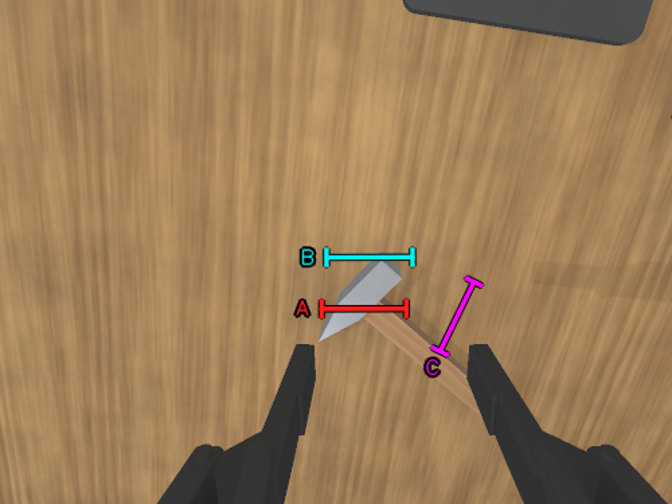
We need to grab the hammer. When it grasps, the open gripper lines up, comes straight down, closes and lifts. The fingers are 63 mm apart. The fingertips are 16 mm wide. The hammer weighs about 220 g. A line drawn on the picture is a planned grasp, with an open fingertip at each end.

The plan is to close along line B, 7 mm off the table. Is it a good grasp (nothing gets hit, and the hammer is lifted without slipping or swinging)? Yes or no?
No
